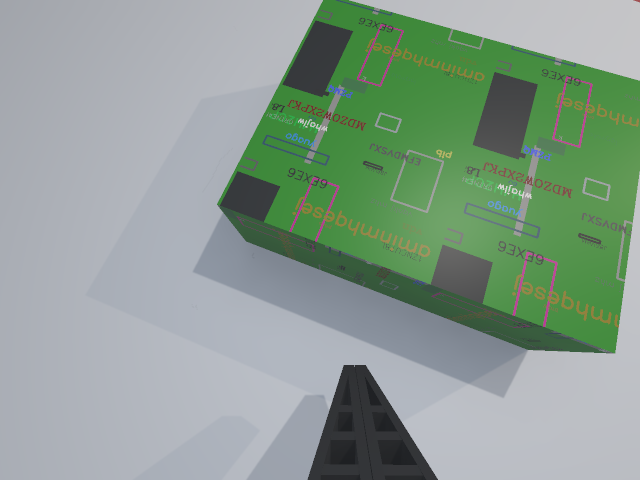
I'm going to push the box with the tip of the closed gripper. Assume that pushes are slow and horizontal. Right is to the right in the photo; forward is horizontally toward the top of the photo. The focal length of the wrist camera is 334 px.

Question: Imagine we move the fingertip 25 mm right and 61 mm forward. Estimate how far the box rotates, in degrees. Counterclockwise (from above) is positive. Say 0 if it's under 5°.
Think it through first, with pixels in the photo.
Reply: The push goes from [354, 377] to [412, 211].
In the photo, it goes mostly up.
The center of mass is at [426, 171]. Projected to the push's height, it's at [432, 161].
The push's line passes through the center of mass.
Pushing up, through the center of mass, slides it with almost no turn.
Answer: 0

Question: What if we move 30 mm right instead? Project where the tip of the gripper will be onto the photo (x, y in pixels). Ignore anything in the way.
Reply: [441, 378]

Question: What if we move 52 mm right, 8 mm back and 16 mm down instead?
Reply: [487, 395]

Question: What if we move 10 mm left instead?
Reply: [325, 377]

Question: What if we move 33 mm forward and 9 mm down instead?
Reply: [350, 286]

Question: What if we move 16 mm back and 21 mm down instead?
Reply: [351, 415]

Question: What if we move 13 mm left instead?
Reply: [317, 377]
